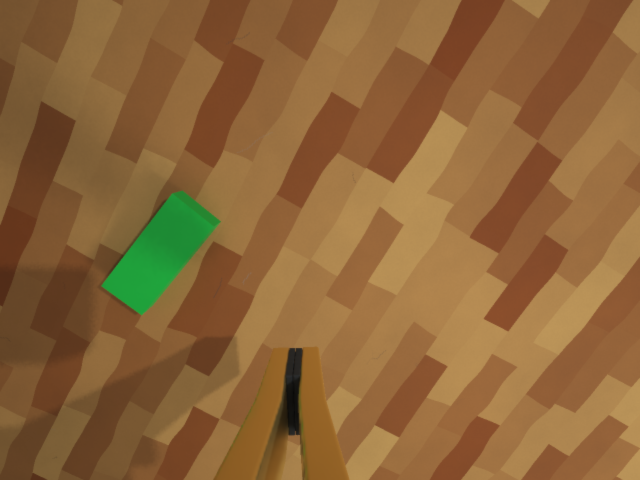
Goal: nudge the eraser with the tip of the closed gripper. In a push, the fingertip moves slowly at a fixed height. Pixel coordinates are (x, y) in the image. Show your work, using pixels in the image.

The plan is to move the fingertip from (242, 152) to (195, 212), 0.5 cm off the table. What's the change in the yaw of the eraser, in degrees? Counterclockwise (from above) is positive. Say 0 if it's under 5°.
Center of mass: (162, 253)
The line of the push goes through the center of mass.
That leaves almost no lever to turn it.
Answer: 0
